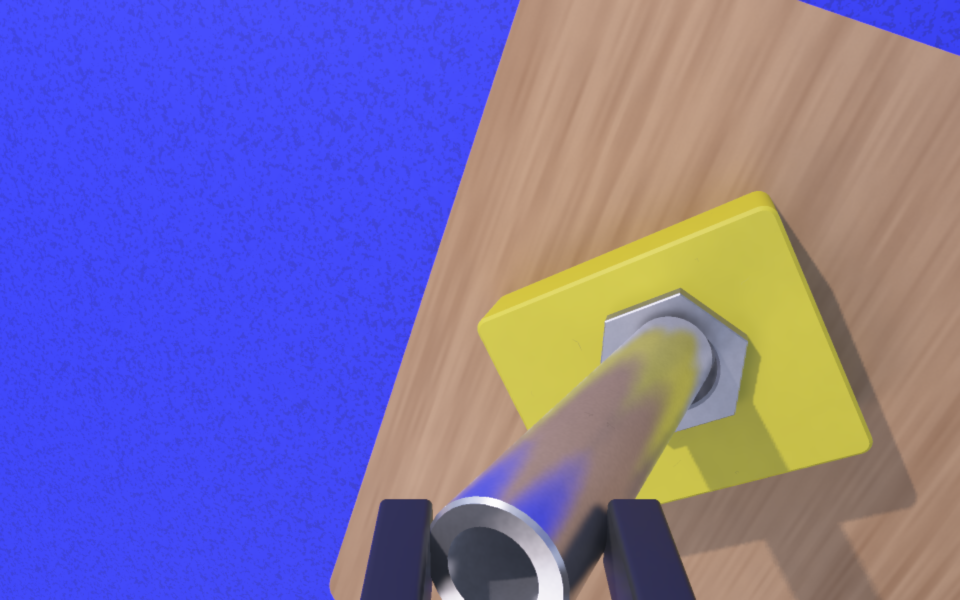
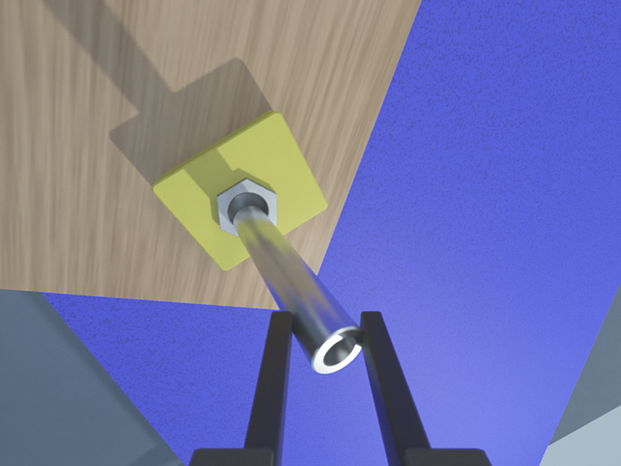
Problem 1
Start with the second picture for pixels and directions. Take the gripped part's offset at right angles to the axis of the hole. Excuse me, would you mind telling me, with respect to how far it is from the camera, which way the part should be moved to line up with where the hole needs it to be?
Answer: Nearer the camera

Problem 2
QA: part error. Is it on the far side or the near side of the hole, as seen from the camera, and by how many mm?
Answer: Far side, 6.2 mm

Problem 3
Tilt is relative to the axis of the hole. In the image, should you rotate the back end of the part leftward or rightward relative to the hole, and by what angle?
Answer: Leftward, 9°

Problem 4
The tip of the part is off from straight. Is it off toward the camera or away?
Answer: toward

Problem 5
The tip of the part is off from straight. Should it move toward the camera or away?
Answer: away

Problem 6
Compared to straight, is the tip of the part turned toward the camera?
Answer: Yes
